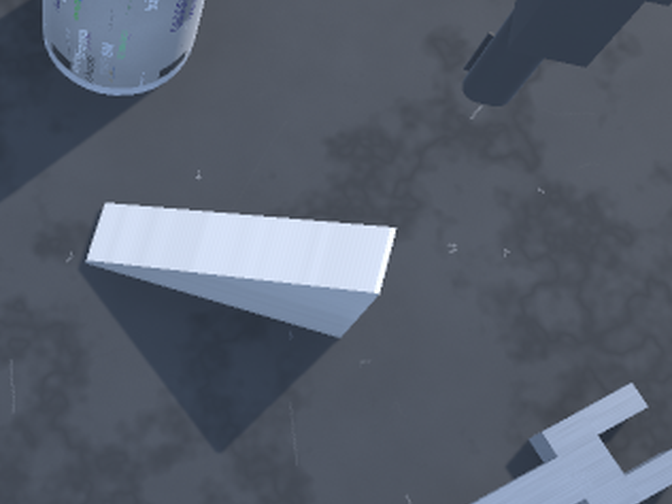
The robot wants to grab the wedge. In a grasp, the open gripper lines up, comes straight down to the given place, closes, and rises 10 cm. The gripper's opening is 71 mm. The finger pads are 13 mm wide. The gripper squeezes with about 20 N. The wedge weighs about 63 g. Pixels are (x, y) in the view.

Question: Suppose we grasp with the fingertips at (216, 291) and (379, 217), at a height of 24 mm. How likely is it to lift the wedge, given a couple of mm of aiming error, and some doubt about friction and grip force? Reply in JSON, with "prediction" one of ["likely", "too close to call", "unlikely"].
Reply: {"prediction": "too close to call"}
